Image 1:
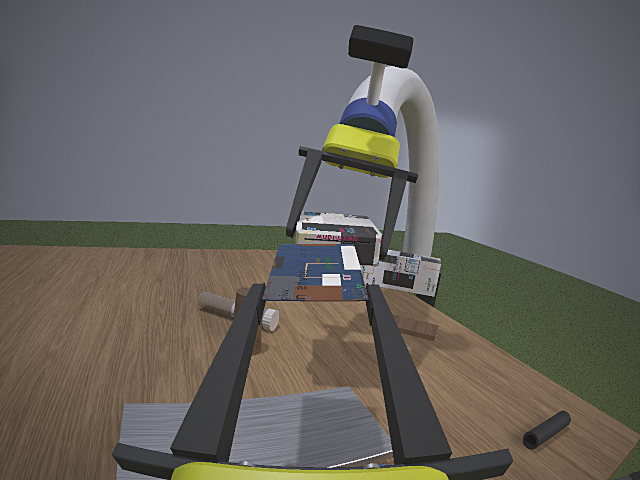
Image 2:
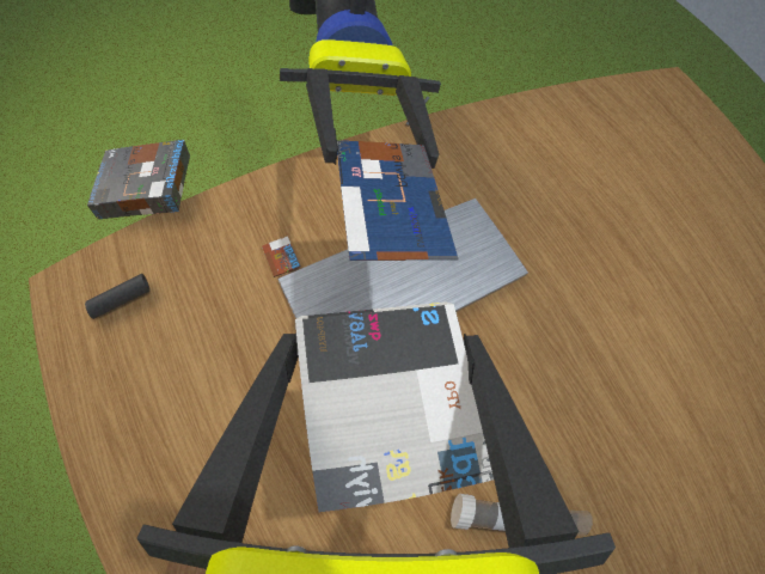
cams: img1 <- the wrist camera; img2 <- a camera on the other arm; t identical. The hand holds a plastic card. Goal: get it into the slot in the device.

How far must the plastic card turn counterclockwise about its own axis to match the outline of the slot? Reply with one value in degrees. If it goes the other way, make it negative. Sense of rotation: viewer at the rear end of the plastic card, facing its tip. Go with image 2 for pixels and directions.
-4

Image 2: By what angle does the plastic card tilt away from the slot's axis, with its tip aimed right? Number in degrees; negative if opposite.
-1

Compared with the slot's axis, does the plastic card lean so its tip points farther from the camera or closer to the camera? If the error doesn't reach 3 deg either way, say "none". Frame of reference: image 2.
Closer

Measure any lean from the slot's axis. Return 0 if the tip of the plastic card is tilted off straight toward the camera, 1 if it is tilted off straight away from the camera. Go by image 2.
0
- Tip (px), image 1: (316, 244)
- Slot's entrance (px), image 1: (338, 241)
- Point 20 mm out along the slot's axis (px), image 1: (340, 248)
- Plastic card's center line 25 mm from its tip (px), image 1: (316, 256)
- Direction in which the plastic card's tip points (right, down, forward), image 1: [-0.01, -0.32, 0.95]
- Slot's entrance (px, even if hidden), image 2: (375, 313)
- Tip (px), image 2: (406, 260)
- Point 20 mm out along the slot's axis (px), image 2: (368, 274)
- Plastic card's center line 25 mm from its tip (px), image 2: (397, 219)
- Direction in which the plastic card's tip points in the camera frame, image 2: [0.15, 0.86, -0.50]
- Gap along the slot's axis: 0.0242 m
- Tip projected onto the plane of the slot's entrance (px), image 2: (416, 306)
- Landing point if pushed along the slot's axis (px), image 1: (316, 236)

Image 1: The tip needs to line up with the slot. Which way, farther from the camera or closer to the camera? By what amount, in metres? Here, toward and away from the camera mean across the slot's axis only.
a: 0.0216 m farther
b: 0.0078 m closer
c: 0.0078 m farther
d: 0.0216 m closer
c

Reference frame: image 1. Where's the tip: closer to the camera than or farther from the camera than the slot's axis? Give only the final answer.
Closer

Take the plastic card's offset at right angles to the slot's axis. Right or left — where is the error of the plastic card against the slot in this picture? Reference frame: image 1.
Left

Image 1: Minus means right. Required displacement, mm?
-16.8 mm
